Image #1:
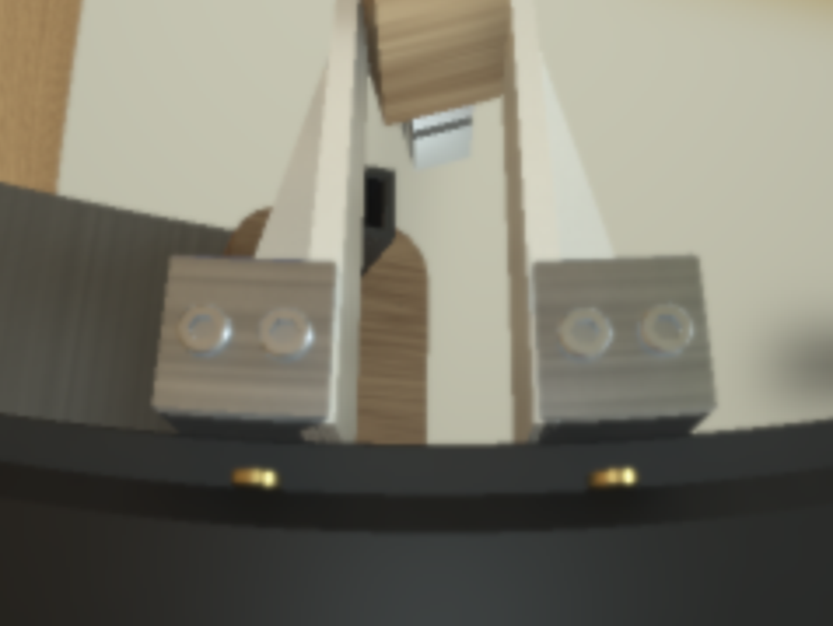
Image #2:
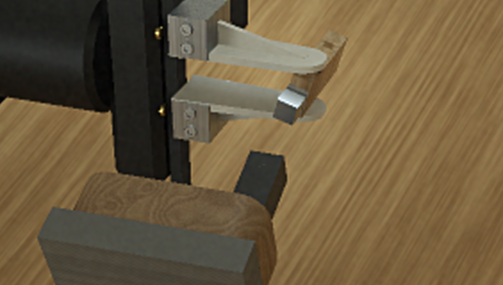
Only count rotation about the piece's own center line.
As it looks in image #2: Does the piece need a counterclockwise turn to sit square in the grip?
yes

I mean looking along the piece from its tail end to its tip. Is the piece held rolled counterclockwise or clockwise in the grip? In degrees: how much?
counterclockwise, 16°
